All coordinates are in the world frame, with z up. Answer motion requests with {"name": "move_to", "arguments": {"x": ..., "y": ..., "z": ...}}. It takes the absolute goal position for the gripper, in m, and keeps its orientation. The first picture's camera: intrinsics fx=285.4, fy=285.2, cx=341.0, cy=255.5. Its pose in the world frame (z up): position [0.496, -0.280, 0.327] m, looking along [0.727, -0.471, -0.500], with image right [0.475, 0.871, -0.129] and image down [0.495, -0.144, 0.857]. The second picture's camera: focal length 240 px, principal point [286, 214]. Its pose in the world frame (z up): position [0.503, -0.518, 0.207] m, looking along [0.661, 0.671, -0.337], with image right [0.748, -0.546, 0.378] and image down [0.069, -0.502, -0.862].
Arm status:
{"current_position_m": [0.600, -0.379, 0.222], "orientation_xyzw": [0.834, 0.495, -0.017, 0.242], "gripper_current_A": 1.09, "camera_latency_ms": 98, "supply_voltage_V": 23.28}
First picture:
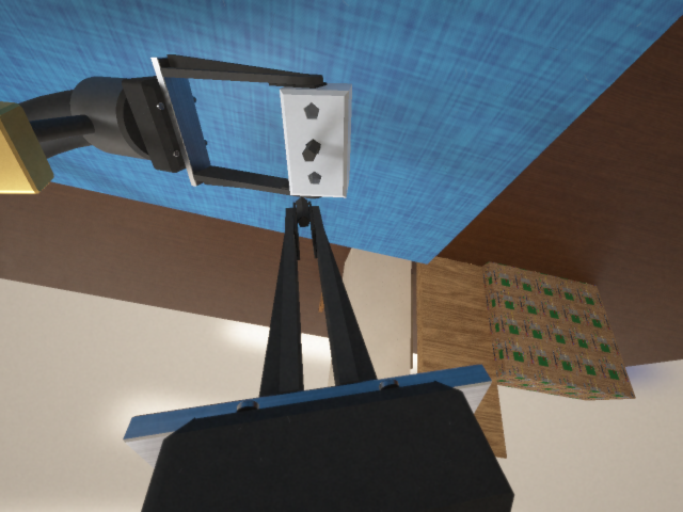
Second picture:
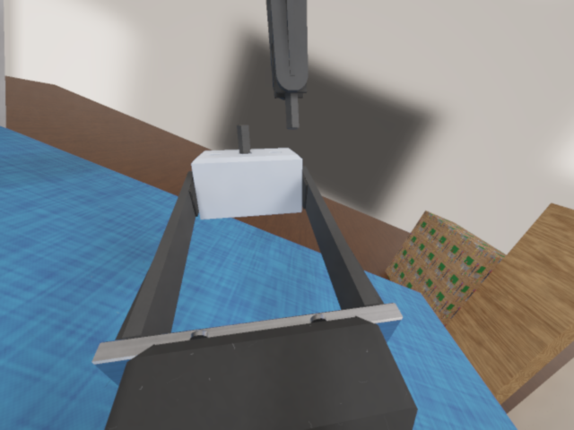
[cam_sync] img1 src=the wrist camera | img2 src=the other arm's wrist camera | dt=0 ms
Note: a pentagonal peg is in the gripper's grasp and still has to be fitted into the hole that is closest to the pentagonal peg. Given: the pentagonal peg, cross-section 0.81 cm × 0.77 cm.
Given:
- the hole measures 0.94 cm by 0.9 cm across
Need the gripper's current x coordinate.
0.600

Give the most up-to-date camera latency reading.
98 ms

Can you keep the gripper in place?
{"name": "move_to", "arguments": {"x": 0.600, "y": -0.379, "z": 0.222}}
